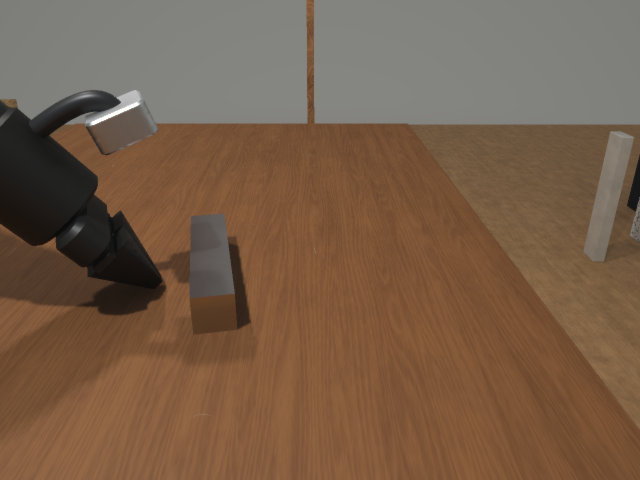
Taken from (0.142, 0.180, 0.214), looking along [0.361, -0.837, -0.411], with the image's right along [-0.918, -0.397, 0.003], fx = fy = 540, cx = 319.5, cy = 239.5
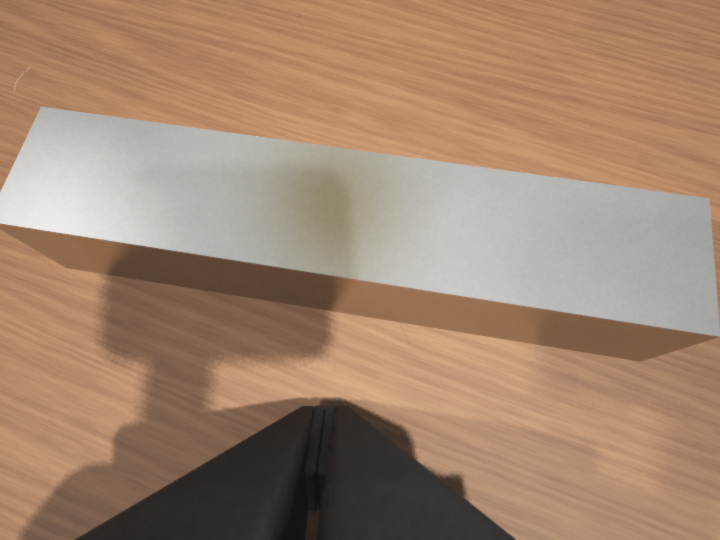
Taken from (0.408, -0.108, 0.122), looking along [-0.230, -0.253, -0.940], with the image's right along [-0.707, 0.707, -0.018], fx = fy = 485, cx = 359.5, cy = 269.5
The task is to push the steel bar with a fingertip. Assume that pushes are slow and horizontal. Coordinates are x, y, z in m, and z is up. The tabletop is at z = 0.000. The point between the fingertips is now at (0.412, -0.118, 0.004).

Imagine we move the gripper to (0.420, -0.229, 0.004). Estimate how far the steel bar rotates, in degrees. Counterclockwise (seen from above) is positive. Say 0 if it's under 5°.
-14

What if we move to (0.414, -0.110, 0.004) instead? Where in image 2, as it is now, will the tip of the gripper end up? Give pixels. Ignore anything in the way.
(343, 456)

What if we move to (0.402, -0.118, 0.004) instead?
(354, 392)

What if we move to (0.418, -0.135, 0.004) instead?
(259, 391)
